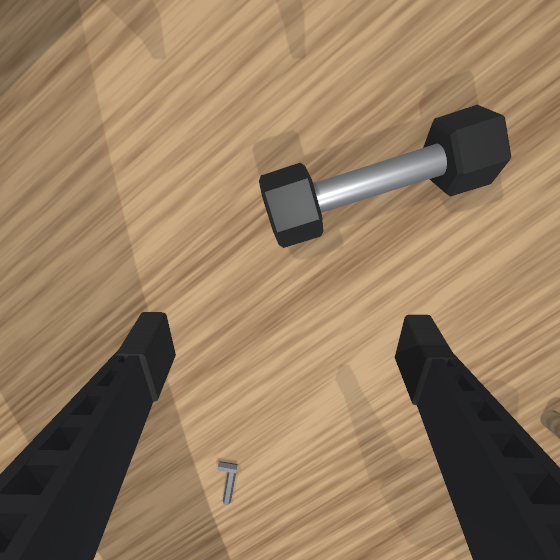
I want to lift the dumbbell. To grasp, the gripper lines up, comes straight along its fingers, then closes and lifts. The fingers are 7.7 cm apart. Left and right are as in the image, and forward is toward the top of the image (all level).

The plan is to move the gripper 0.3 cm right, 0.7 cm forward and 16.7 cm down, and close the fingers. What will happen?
It slips out as the fingers close.
